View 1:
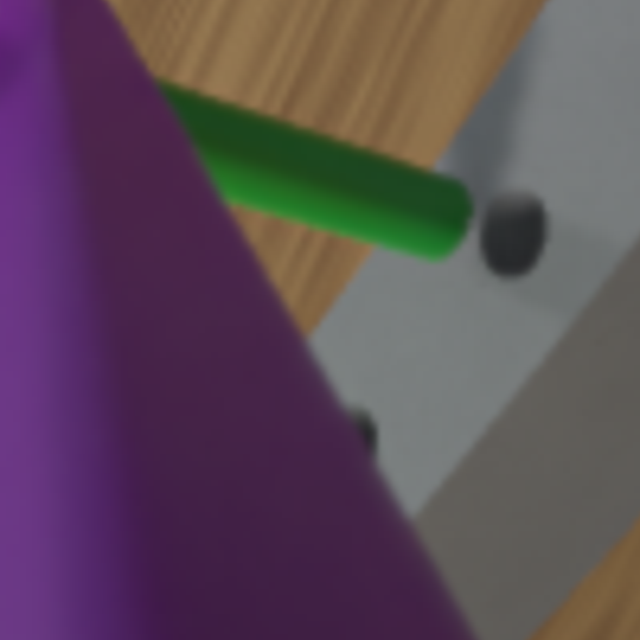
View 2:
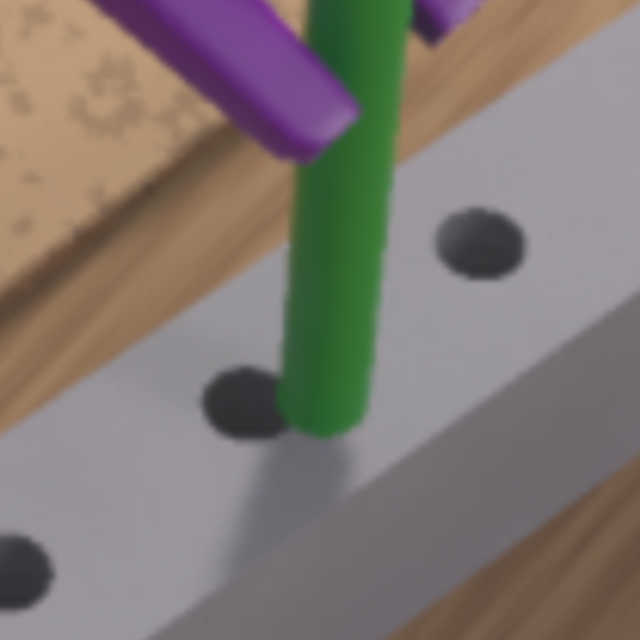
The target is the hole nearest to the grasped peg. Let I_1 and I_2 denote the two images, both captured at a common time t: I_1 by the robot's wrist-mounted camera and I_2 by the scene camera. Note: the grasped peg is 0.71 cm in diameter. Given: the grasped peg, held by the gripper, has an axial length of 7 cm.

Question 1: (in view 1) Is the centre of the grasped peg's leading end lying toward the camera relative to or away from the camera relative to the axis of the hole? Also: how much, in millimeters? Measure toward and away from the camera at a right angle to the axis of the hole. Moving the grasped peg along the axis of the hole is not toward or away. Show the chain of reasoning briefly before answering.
View 1: tip at (439, 218), hole at (513, 233)
View 2: tip at (323, 399), hole at (248, 404)
Let g be the gap along the axis, d the offset away from view 1's camera, and s the offset downward in view 1
s ≈ -0.1 mm
In view 1 it looks 6.2 mm out along the axis: 0.69 g + 0.72 d = 6.2
In view 2 it looks 5.7 mm across the axis (right is positive): 0.99 d + 0.11 s = 5.7
Solving: g = 3.0 mm, d = 5.8 mm
Answer: 5.8 mm away
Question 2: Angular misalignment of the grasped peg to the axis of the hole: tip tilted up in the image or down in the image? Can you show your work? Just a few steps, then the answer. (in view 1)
Tip at (439, 218)
20 mm back along its center line: (263, 163)
If it were straight, that would be at (252, 182)
The difference has a component of 21.2 px up in the image
At about 13.32 px/mm, that's 21.2 / 13.32 = 1.6 mm
Its tail end leans asin(1.6 / 20) = 5° that way, so its tip points down in the image
Answer: Down
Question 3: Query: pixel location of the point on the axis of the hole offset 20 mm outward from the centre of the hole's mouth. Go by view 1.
(330, 198)
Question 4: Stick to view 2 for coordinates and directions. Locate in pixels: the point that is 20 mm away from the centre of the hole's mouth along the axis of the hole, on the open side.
(272, 245)
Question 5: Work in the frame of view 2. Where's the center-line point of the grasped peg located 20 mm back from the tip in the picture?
(336, 252)
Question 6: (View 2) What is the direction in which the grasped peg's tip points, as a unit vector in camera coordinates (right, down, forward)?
[0.07, 0.43, 0.90]
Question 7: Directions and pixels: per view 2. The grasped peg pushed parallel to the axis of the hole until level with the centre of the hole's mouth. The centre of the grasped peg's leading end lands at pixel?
(319, 421)
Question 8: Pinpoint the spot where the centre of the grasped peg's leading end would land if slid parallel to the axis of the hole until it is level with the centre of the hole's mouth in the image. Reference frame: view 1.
(464, 223)
